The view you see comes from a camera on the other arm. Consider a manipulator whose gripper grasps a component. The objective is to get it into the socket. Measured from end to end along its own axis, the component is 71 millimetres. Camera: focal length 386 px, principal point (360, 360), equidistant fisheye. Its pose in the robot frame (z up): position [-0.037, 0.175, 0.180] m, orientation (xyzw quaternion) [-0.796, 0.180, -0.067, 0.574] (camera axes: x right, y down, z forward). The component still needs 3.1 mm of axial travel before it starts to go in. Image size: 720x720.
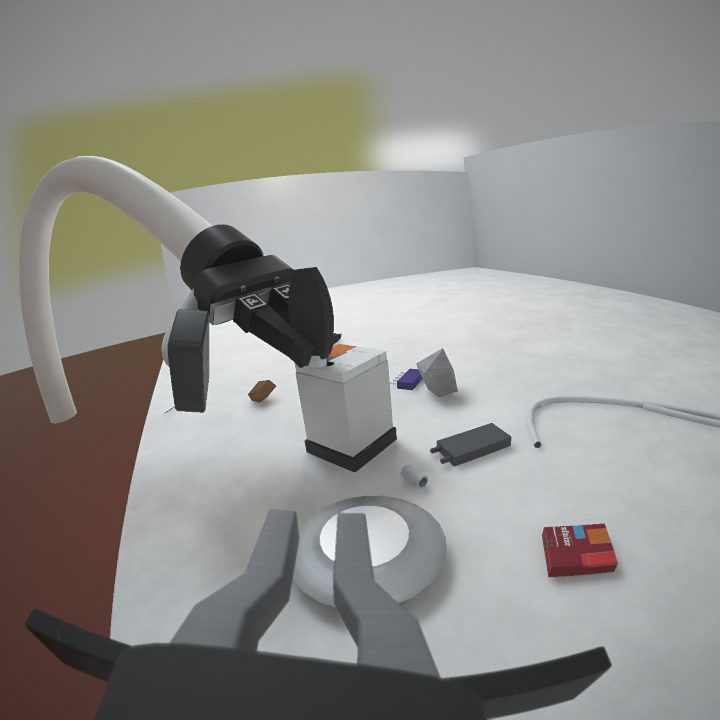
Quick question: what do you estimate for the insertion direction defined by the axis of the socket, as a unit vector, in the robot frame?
[0.00, 0.00, -1.00]
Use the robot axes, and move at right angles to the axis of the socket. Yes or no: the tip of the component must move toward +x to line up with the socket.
yes
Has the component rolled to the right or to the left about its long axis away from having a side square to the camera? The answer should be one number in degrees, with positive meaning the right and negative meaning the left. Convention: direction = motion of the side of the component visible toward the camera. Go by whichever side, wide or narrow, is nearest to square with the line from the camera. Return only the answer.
-35.6
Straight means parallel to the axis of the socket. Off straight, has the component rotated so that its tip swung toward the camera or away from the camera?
Toward the camera
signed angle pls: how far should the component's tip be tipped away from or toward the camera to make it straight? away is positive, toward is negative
+3.6°
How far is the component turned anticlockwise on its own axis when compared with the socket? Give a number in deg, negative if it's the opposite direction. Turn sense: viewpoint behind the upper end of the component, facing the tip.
12.3
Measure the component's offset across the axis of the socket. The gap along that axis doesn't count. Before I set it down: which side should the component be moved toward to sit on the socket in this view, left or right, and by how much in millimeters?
Right, 6.1 millimeters
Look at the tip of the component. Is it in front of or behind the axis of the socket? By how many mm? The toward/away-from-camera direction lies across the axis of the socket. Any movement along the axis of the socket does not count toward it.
Unclear from this view: probably between 15.0 mm in front and 5.0 mm in front. A closer look or another angle would help.
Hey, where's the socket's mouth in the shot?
(325, 363)
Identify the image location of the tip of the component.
(317, 365)
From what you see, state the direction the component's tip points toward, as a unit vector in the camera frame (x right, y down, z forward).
[0.10, 0.96, 0.27]
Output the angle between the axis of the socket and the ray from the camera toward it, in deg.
70.7
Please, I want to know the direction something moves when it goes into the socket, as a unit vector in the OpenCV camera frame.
[0.10, 0.94, 0.33]
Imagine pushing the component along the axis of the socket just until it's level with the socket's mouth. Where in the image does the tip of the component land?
(318, 369)
